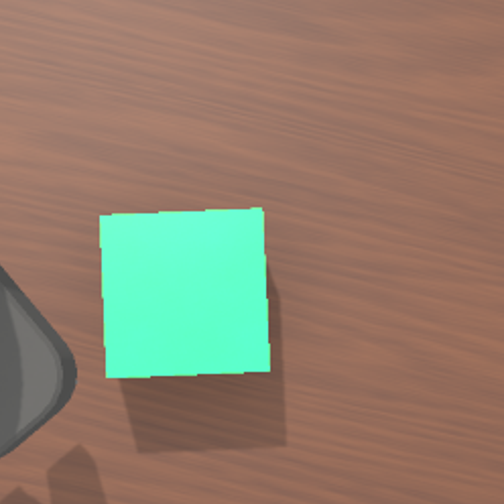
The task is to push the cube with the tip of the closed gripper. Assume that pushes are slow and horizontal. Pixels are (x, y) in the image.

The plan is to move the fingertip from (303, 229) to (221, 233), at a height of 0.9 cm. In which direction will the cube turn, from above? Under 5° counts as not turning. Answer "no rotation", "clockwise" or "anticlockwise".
anticlockwise

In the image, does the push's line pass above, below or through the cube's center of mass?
Above it

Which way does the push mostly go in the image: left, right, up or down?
left
